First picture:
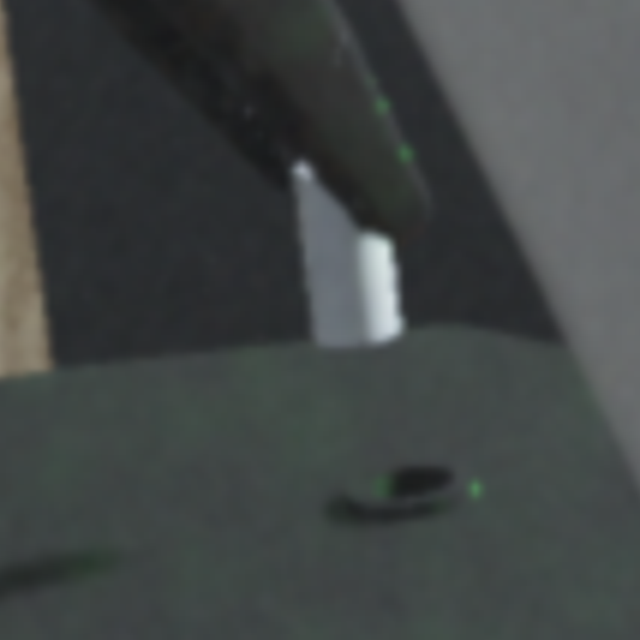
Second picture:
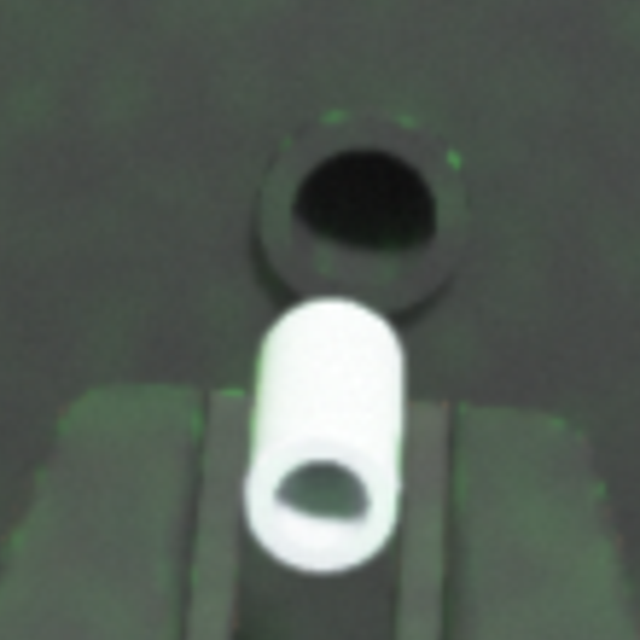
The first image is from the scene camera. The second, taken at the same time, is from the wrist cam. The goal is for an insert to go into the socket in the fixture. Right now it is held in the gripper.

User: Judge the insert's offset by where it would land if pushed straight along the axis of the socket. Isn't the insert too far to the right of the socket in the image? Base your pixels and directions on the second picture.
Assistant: No
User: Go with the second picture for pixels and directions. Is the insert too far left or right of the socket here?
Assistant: left
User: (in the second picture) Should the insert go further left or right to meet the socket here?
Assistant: right
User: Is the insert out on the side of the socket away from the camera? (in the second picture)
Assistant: Yes
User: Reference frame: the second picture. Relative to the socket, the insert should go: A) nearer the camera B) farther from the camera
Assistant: A
